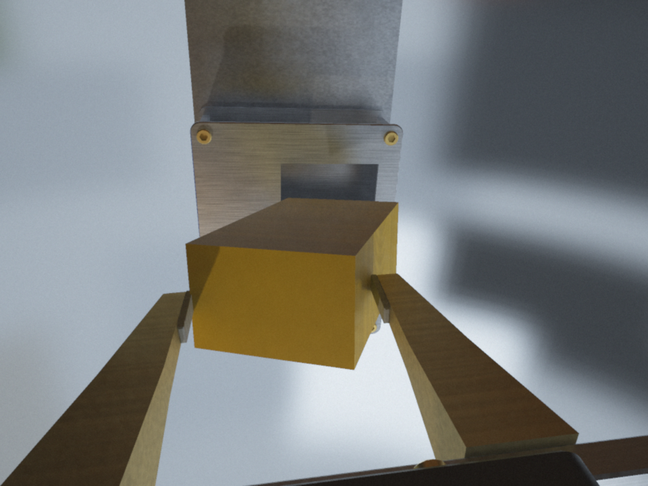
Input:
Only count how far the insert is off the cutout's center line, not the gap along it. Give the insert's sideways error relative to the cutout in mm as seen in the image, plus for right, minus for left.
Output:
-1 mm
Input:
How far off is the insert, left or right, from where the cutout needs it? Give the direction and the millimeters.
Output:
1 mm left
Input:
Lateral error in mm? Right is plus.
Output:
-1 mm
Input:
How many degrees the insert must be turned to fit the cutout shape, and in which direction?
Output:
4° clockwise
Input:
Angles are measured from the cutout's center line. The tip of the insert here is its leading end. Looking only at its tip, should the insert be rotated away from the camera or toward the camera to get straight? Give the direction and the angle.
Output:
Toward the camera, 19°
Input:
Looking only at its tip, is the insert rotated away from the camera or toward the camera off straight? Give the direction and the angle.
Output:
Away from the camera, 19°
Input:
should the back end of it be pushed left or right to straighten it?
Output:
right
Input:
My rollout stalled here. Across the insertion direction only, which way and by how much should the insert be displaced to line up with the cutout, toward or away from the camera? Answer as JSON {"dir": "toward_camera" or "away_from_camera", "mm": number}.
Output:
{"dir": "toward_camera", "mm": 2}
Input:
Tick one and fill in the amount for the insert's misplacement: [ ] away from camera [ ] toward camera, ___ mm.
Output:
Away from camera, 2 mm
